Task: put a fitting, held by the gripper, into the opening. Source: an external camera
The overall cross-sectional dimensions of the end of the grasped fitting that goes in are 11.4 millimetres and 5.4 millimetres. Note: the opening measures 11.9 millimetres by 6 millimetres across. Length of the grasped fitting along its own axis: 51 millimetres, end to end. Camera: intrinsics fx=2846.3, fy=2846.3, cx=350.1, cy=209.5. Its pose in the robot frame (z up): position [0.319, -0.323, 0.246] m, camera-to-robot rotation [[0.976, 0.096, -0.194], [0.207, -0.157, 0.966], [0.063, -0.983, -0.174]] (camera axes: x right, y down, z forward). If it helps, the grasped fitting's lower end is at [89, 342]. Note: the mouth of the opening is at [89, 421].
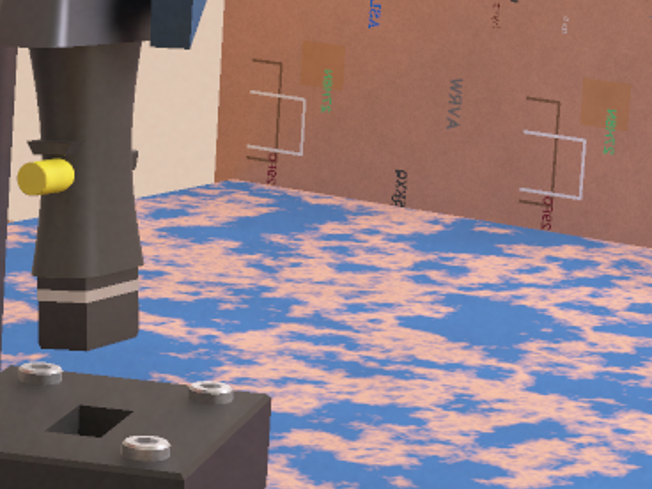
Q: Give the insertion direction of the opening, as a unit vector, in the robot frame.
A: [0.00, 0.00, -1.00]
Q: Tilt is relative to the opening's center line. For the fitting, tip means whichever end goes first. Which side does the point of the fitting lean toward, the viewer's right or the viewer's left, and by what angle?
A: The viewer's right, 3°
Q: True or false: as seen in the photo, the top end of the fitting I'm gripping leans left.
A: True
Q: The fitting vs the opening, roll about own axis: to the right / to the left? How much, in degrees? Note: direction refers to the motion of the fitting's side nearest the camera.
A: 11° left
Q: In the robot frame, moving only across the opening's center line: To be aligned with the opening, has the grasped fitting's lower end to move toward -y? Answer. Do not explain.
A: No
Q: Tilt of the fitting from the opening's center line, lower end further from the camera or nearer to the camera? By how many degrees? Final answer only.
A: 5° nearer
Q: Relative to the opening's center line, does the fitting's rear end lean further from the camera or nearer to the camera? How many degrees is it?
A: 5° further
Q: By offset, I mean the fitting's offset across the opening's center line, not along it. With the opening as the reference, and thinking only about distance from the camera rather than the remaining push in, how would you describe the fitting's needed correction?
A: Further from the camera
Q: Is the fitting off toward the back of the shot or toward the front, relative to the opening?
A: Toward the front
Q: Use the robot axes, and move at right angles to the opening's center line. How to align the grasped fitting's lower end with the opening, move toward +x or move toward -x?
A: -x
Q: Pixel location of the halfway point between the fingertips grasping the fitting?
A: [92, 16]
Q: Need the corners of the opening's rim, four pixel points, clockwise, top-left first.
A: [44, 431], [79, 404], [134, 411], [100, 437]
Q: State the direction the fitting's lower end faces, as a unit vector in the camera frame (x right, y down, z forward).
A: [0.00, 1.00, 0.09]
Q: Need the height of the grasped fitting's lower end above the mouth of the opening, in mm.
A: 9.4
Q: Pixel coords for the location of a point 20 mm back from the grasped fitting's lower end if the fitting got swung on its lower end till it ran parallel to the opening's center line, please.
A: [98, 146]
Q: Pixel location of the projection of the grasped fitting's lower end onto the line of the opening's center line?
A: [94, 331]
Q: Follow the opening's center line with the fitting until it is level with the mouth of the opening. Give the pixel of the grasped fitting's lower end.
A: [85, 434]
